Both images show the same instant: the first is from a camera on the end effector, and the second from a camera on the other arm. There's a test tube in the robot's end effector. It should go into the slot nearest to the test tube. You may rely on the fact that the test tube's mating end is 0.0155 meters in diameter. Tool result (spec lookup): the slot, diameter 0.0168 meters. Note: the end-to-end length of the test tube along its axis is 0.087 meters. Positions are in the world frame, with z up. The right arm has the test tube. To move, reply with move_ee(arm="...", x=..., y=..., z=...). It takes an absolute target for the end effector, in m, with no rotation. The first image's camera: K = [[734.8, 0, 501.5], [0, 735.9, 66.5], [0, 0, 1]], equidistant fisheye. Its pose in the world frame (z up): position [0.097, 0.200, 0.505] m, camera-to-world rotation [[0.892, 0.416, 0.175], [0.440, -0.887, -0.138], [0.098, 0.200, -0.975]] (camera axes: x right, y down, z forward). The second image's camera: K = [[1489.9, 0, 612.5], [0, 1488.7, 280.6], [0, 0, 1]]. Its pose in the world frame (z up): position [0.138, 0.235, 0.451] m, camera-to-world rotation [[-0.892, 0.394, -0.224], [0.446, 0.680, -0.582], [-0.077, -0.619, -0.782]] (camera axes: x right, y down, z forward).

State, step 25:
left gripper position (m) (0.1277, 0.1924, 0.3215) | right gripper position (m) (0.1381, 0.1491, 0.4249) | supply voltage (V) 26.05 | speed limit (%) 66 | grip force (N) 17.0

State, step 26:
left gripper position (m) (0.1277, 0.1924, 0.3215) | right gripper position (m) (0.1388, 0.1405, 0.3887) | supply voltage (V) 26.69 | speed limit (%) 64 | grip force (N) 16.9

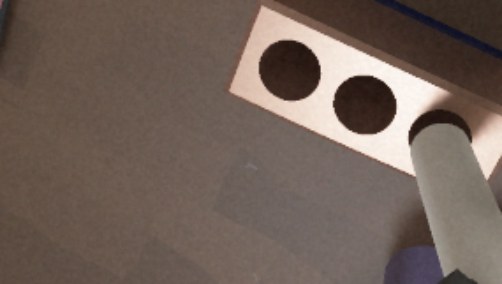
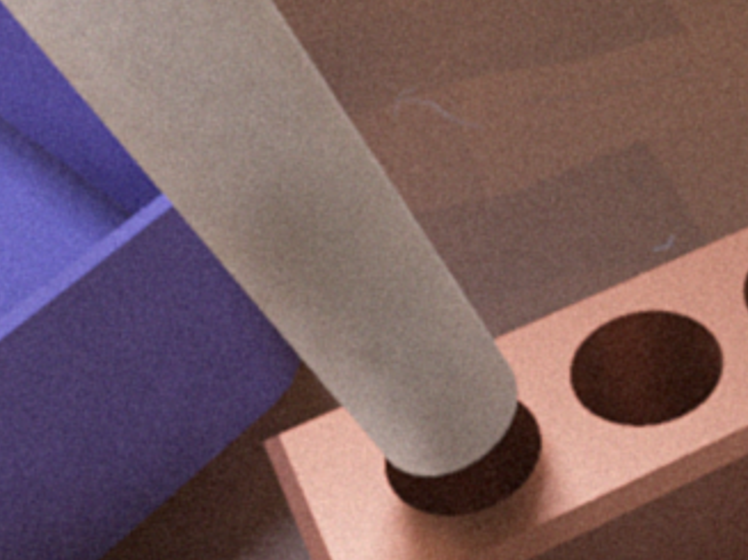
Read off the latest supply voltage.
26.69 V
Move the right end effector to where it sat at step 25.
move_ee(arm="right", x=0.1381, y=0.1491, z=0.4249)
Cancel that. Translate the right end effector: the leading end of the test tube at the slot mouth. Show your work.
Now at (0.1388, 0.1405, 0.3887)
Move by (-0.0001, 0.0006, -0.0063)
x: 0.1388 - 0.0001 = 0.1387
y: 0.1405 + 0.0006 = 0.1411
z: 0.3887 - 0.0063 = 0.3824
So: move_ee(arm="right", x=0.1387, y=0.1411, z=0.3824)
